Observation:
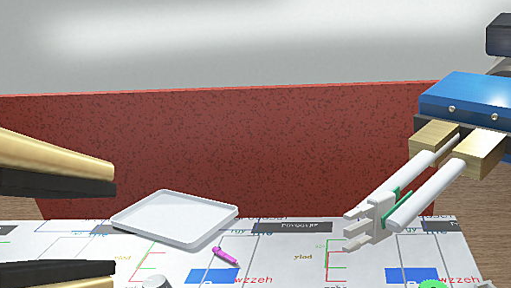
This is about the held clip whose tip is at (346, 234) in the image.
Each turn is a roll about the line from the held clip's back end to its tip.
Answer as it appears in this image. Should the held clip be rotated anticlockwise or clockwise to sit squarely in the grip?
clockwise
